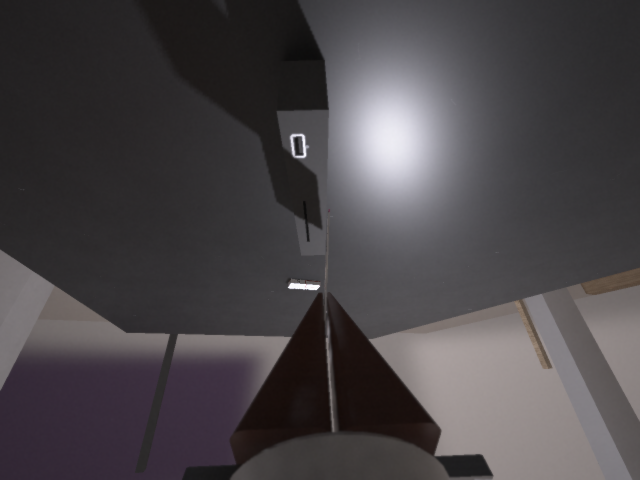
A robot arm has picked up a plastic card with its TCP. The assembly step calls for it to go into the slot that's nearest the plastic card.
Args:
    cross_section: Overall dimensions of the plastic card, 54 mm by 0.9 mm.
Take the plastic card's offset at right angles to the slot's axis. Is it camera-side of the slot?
Yes.

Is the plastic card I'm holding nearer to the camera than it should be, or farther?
It's nearer than it should be.

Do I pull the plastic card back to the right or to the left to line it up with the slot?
left

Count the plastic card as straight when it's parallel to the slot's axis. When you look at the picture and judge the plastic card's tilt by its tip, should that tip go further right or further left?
The tip should go further left.

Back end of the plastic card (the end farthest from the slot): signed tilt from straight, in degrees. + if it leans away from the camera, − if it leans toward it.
8.1°

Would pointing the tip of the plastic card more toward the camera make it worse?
Yes

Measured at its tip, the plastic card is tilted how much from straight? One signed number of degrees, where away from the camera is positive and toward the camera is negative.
-8.1°
